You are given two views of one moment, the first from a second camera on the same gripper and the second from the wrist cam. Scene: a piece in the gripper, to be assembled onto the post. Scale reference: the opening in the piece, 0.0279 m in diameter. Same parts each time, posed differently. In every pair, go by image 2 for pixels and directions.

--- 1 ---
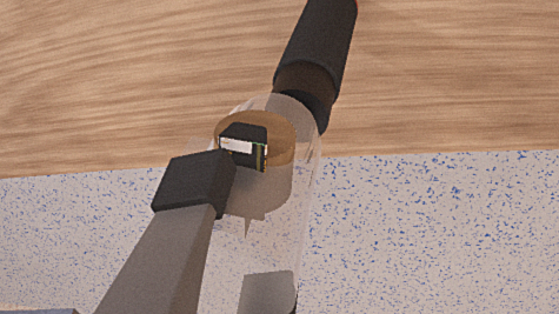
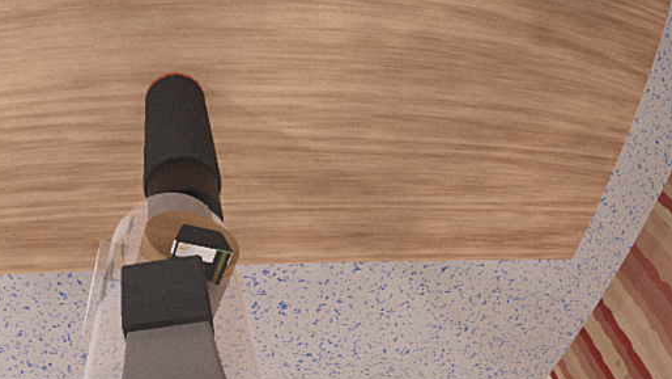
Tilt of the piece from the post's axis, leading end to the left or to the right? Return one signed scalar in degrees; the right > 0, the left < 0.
1
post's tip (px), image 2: (185, 221)
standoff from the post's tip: 9.6 mm

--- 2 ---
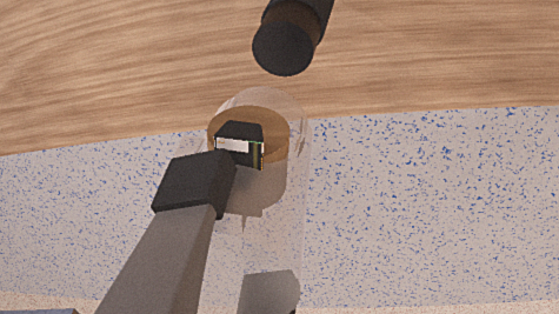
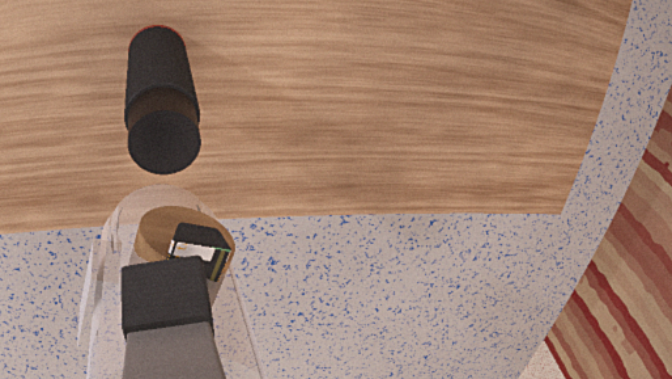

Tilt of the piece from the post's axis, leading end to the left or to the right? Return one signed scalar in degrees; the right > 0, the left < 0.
-1
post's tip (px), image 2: (164, 143)
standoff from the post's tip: 30.3 mm

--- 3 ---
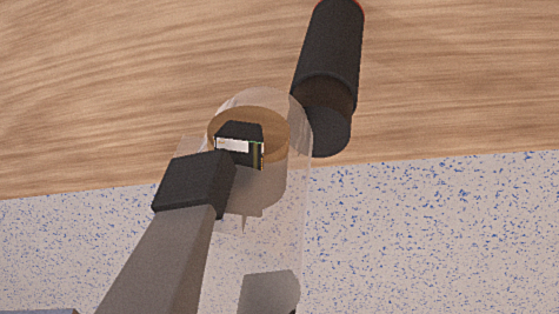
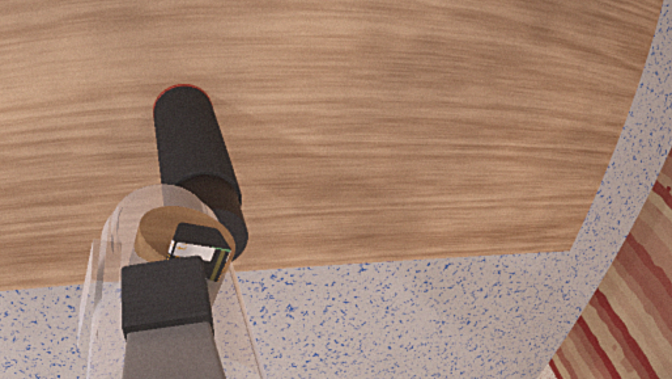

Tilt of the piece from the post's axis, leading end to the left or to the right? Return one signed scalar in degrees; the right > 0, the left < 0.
0
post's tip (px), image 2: (211, 240)
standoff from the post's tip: 4.2 mm
